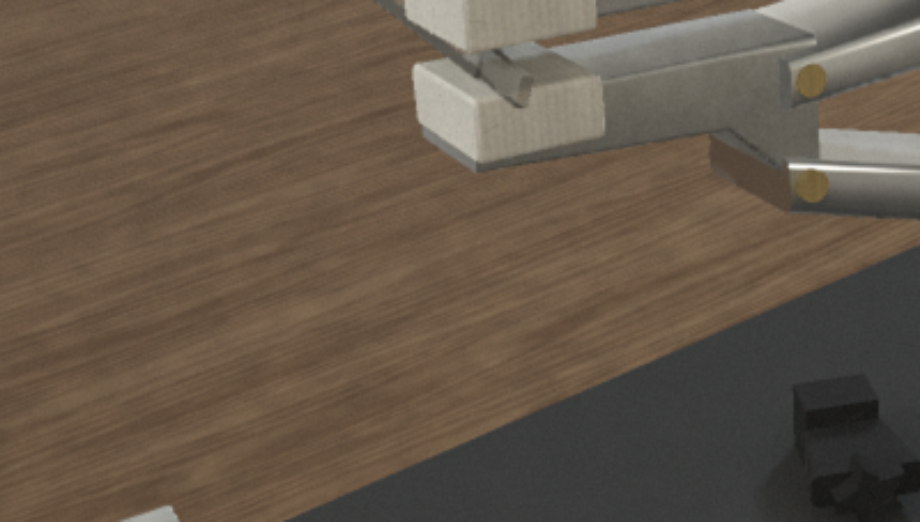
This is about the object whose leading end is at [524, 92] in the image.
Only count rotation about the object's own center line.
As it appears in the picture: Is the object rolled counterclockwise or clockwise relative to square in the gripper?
Clockwise
